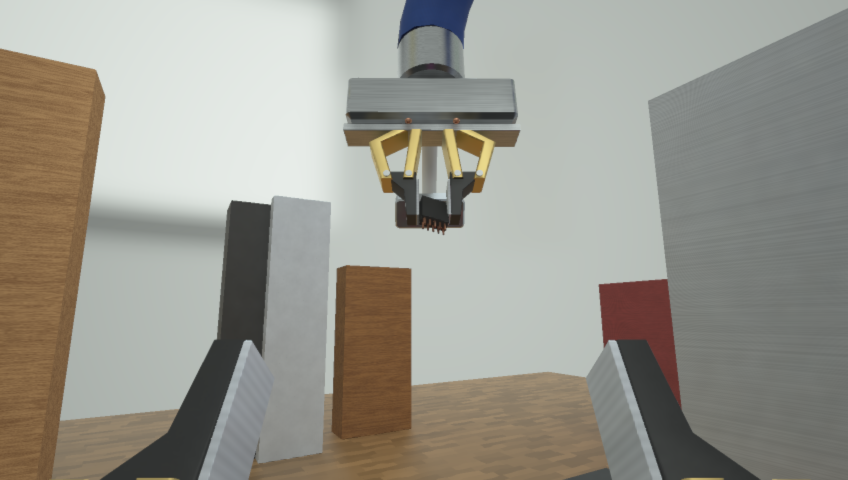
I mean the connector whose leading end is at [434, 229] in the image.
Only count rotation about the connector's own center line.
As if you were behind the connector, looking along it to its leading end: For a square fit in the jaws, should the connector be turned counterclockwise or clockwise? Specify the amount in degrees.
19° clockwise
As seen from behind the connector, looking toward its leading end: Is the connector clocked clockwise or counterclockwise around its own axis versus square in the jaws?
Counterclockwise
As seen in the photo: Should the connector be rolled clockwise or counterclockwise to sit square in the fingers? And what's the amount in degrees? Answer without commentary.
19° counterclockwise
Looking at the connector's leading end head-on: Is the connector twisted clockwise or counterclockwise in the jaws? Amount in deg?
19° clockwise
